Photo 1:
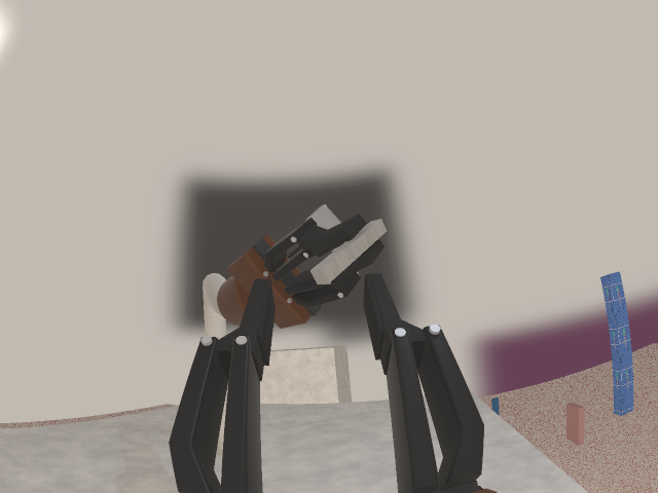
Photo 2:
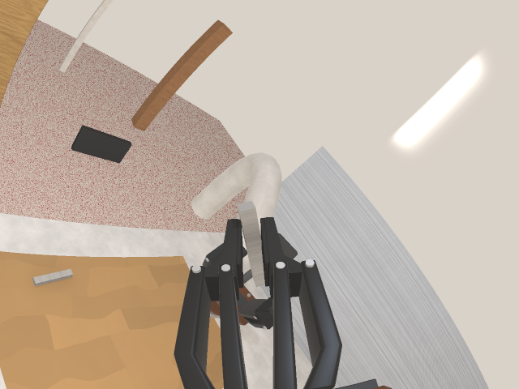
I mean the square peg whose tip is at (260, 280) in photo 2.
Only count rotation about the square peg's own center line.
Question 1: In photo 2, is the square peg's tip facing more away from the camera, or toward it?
Away
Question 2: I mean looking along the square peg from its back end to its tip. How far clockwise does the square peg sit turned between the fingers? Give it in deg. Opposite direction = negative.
-11
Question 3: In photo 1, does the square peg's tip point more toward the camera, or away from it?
Toward
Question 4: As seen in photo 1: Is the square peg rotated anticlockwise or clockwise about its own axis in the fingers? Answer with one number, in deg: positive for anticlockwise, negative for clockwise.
-11
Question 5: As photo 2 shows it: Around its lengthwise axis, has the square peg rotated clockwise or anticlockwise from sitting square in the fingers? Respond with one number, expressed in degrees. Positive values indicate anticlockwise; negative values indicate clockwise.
11
